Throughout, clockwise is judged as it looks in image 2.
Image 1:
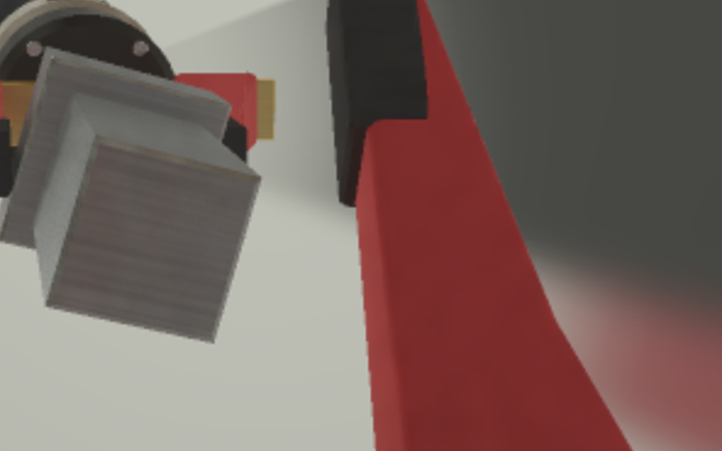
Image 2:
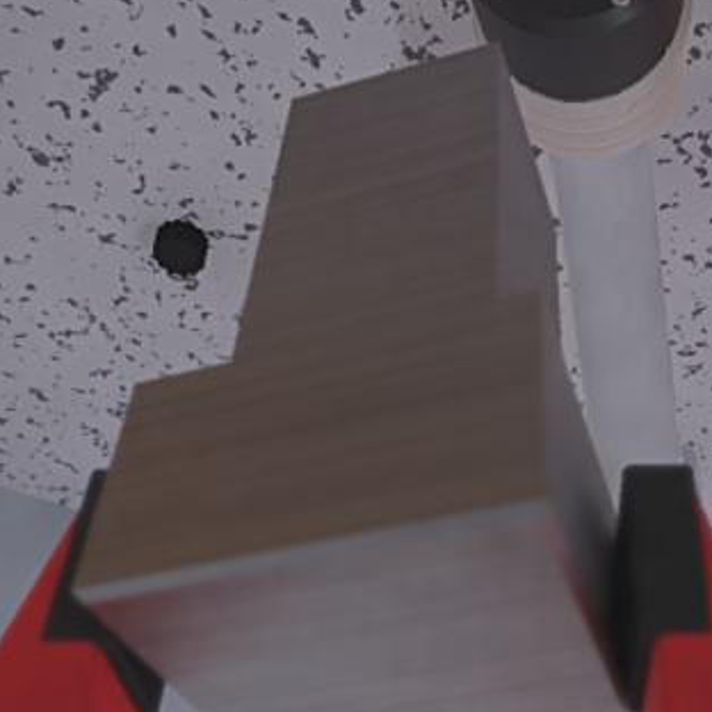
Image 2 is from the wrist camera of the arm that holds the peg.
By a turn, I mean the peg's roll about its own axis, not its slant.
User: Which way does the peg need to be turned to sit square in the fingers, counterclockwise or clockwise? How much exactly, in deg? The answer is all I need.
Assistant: clockwise, 16°
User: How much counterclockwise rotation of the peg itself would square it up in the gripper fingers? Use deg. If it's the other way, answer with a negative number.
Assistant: -16
